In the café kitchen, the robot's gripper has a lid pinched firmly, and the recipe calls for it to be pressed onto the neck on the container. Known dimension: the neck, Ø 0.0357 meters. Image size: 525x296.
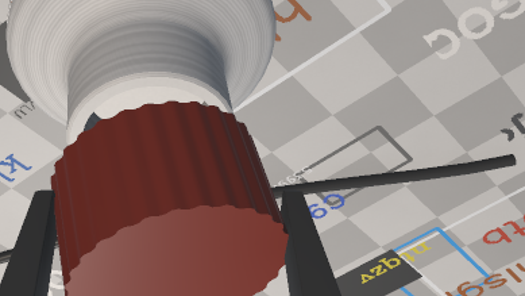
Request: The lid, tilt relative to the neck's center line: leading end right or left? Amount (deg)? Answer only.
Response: 7 degrees left

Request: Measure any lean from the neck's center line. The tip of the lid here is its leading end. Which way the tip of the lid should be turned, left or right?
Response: It should be turned to the right.

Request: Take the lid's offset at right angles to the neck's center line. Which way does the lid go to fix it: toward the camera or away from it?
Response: Away from the camera, 2.4 mm.

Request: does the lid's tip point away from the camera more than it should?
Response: no

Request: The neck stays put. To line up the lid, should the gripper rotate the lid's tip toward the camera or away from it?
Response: Rotate the tip 6° away from the camera.
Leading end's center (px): [154, 171]
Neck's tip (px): [151, 138]
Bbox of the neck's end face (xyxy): [70, 76, 232, 192]
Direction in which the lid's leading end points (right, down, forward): [-0.21, -0.68, 0.71]
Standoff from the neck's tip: 11.4 mm
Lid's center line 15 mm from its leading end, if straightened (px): [160, 233]
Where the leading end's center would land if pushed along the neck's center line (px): [150, 130]
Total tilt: 9 degrees
